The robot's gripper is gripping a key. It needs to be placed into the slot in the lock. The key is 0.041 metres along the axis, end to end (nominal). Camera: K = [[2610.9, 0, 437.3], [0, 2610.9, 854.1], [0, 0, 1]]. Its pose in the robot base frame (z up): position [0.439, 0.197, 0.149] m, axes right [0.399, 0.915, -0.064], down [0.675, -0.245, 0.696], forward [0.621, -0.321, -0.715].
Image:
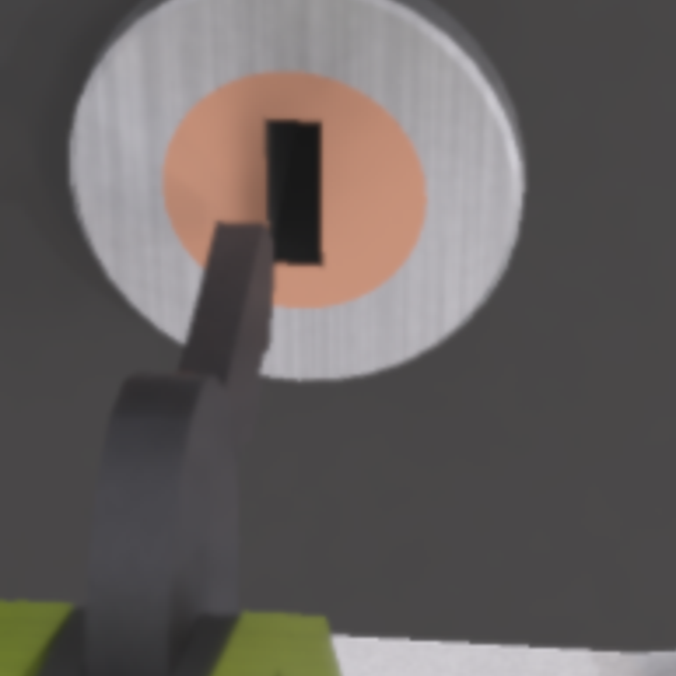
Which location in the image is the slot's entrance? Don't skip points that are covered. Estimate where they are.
(294, 193)
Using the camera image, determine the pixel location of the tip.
(250, 260)
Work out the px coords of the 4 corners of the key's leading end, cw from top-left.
(226, 239), (272, 241), (274, 281), (229, 279)
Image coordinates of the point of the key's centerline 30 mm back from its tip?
(168, 612)
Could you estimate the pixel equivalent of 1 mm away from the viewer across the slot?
16.5
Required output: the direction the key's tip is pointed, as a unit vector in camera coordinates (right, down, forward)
[0.07, -0.70, 0.71]
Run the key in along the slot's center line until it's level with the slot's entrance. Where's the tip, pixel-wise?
(256, 237)
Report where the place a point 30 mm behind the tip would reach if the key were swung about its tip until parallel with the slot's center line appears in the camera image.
(174, 613)
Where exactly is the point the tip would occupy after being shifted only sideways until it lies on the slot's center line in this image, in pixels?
(289, 217)
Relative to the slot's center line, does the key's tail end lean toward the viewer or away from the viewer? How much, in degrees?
0°
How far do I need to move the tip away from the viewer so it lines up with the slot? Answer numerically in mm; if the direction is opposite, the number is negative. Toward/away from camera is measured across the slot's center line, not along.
-3.1
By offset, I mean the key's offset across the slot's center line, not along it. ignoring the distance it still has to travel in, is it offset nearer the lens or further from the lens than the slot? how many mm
further from the lens, 3.1 mm
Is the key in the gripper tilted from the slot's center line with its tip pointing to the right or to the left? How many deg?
right, 1°
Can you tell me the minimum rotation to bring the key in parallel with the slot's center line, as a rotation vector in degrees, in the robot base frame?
[0, 0, 0]
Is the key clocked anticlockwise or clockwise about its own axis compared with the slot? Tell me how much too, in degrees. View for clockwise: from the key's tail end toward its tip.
anticlockwise, 1°
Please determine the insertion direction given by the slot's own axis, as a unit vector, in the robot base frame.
[0.00, 0.00, -1.00]
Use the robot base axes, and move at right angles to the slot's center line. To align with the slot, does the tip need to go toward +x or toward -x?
-x
